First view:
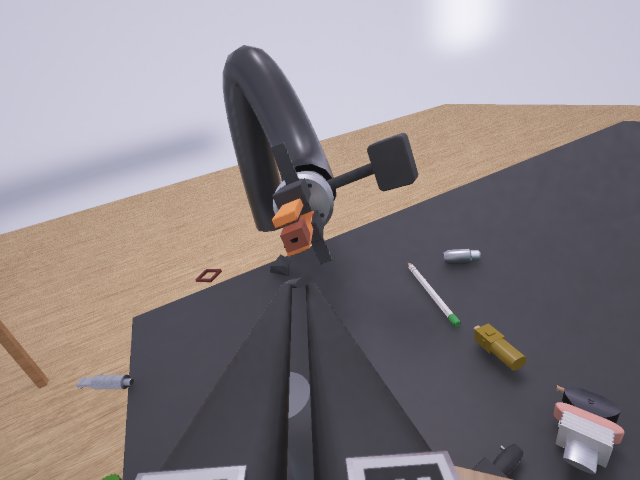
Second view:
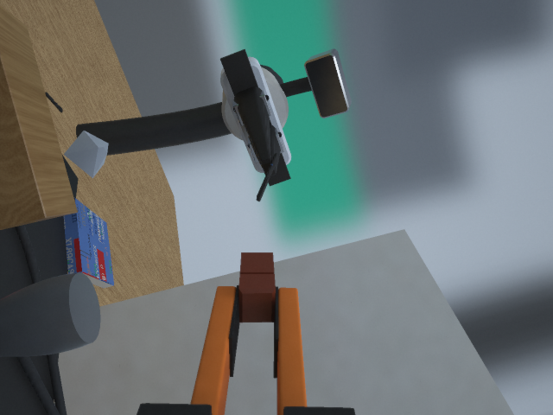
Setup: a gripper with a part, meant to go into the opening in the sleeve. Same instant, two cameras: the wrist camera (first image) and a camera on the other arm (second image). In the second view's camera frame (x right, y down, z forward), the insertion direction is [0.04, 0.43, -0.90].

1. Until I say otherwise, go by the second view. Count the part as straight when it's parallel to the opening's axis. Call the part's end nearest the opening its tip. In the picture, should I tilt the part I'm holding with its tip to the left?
No
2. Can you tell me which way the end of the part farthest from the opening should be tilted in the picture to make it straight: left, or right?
Left
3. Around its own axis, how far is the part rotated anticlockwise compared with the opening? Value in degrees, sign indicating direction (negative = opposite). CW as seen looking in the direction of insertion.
+6
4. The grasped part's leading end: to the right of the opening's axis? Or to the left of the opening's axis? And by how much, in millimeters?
0.5 mm right
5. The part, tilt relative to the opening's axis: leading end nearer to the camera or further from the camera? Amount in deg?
27 degrees further
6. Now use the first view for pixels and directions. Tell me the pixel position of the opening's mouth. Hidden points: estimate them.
(294, 240)
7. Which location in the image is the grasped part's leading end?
(285, 284)
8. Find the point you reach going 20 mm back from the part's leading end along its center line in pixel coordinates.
(294, 283)
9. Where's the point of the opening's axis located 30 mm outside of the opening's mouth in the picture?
(290, 256)
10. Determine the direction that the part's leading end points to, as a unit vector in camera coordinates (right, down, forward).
[-0.27, 0.16, 0.95]
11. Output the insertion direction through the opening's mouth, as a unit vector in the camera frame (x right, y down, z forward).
[0.01, -0.32, 0.95]
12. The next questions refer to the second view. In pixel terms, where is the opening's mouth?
(257, 268)
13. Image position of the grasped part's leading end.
(257, 199)
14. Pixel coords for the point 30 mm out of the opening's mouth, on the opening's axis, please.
(257, 234)
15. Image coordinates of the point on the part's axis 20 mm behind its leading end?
(268, 175)
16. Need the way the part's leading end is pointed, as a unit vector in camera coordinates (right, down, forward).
[-0.29, 0.75, -0.59]
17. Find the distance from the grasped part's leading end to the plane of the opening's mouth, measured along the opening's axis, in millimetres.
68.9
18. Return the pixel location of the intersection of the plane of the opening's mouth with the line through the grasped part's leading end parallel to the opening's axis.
(258, 264)
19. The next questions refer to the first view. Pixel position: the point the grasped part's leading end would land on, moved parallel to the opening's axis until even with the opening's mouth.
(296, 238)
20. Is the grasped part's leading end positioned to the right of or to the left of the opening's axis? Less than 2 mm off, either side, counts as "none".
none
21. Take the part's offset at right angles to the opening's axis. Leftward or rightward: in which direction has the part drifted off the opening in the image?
Rightward
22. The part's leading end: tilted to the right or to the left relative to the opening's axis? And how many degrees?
9 degrees left
